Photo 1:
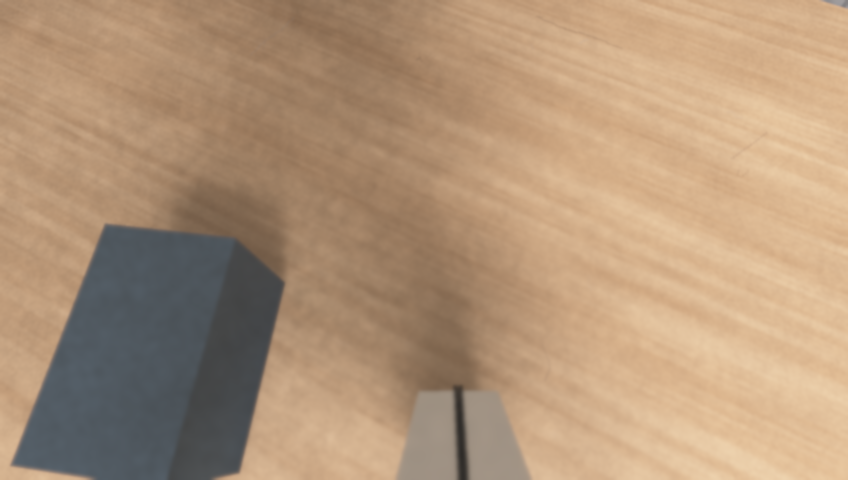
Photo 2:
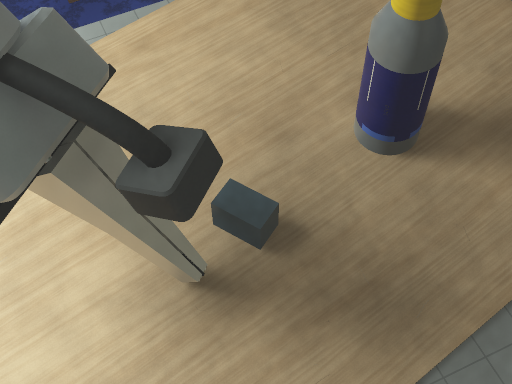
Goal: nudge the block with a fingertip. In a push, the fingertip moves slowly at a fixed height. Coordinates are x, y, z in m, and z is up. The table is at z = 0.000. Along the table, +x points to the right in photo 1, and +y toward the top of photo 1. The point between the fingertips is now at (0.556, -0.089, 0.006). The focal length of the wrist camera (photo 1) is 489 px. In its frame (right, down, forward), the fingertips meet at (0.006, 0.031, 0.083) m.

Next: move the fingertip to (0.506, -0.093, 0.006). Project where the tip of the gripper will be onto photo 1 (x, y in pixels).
(165, 450)

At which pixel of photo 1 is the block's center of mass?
(176, 355)

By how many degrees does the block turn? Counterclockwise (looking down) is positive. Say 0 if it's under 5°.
-42
